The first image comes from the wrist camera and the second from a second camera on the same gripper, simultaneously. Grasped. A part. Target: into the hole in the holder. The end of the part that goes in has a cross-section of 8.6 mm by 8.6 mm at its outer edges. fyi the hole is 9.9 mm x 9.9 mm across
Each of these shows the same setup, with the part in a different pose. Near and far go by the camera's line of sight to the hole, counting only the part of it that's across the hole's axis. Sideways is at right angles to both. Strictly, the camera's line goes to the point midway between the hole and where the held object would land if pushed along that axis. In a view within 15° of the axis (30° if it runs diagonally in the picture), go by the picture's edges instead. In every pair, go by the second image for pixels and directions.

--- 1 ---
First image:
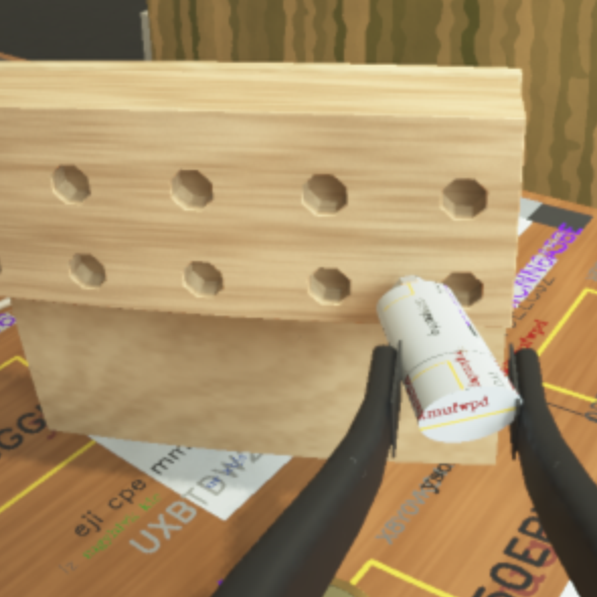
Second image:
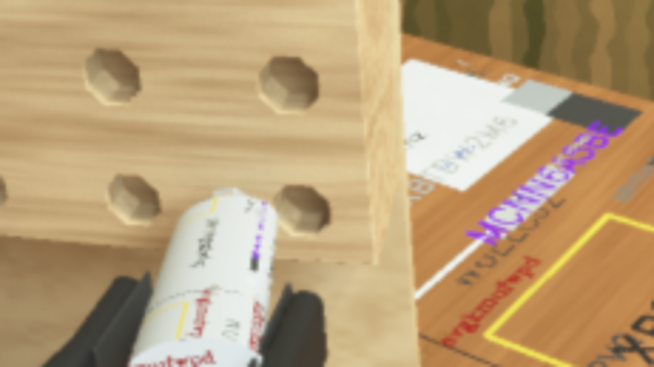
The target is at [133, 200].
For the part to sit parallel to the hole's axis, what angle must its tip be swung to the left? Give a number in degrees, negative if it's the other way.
-3
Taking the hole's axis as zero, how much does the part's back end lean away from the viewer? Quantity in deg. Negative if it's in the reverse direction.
-18

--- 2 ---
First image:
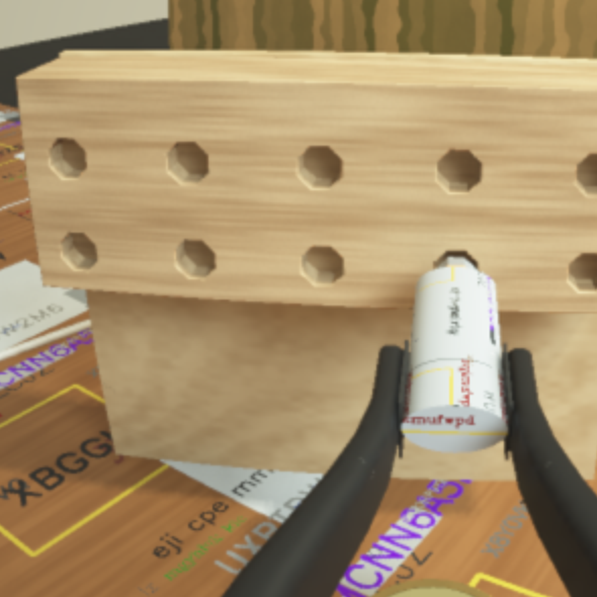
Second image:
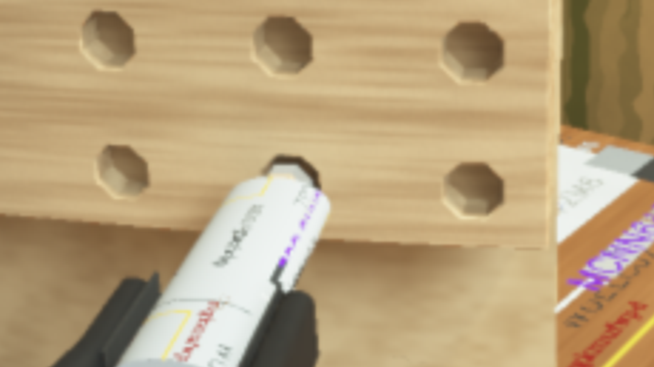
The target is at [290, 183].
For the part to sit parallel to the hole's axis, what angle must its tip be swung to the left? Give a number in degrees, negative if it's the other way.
0
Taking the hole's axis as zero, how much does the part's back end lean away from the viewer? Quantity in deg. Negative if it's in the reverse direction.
0

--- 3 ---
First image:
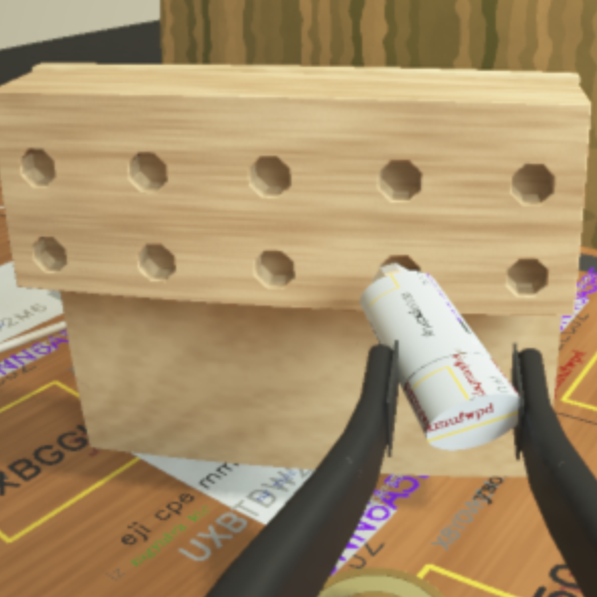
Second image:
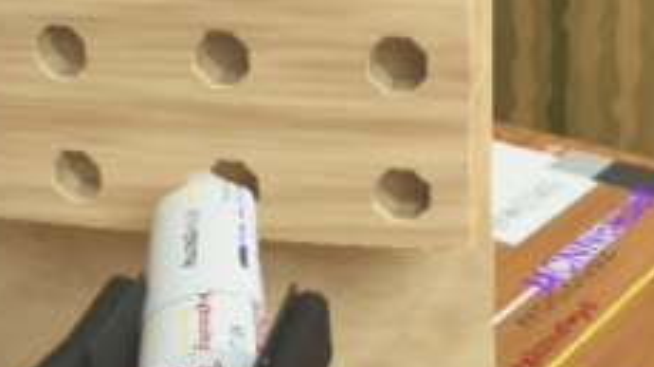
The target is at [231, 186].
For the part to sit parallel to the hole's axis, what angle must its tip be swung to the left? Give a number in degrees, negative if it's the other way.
-13
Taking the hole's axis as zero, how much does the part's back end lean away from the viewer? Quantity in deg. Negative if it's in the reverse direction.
-12
